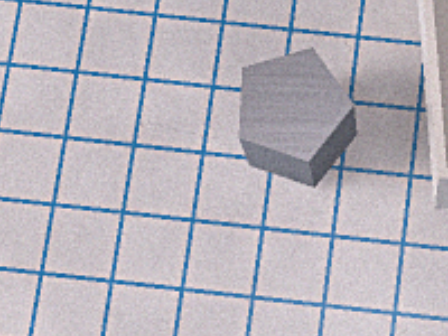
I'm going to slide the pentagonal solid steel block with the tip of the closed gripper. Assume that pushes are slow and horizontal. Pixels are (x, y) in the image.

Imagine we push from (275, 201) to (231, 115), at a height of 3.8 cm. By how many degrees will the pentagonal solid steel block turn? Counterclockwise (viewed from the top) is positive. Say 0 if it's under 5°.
-34
